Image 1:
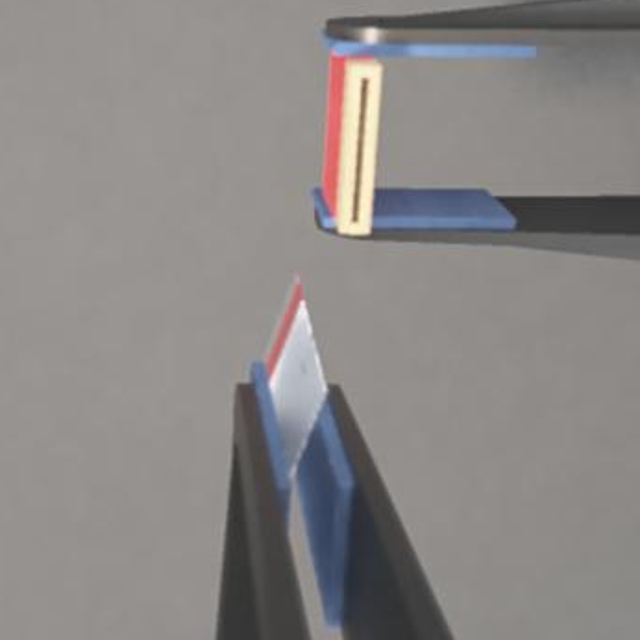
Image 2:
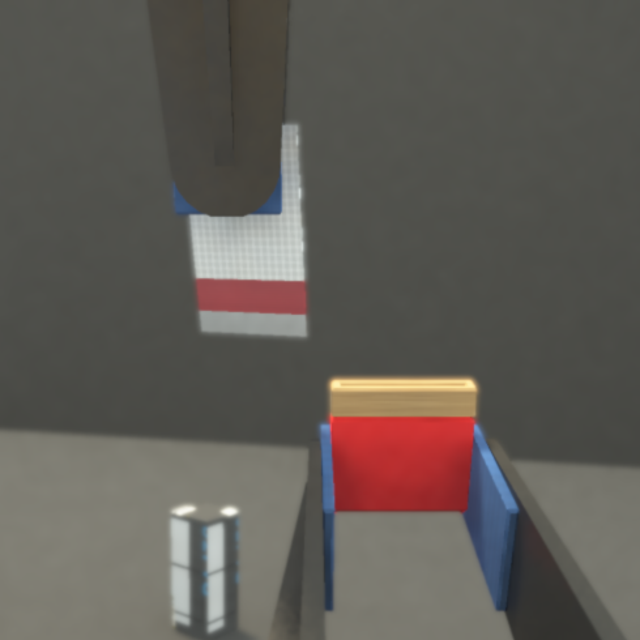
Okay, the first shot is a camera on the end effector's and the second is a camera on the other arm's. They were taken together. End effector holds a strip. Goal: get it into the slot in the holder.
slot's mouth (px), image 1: [360, 152]
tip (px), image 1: [272, 334]
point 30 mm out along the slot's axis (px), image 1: [397, 212]
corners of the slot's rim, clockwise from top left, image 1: [362, 77], [370, 77], [359, 223], [351, 223]
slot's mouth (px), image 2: [403, 384]
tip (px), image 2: [253, 333]
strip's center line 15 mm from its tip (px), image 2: [246, 250]
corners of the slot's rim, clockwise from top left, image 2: [340, 382], [464, 382], [466, 385], [341, 385]
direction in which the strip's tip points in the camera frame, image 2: [0.04, 0.93, 0.37]
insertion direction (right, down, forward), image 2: [0.00, 0.93, 0.36]
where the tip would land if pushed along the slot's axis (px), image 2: [254, 361]
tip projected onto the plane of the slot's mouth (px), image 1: [270, 321]
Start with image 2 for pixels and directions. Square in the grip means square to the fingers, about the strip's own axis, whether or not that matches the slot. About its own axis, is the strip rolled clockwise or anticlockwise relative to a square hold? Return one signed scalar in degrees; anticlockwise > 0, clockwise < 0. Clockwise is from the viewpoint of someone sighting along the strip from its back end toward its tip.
-16.6
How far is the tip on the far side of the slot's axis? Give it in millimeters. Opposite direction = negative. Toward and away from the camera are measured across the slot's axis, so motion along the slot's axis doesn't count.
11.2
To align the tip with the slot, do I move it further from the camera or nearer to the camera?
nearer
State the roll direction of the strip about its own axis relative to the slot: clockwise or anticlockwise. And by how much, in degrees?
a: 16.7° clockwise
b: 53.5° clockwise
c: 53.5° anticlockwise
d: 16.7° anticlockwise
a
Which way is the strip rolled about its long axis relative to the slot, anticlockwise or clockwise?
clockwise
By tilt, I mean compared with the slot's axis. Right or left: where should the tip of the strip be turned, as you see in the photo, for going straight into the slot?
left
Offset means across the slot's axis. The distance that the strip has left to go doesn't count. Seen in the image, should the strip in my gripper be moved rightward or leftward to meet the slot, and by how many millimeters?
Rightward, 26.1 mm
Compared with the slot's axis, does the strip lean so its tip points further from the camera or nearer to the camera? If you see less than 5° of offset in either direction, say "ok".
ok
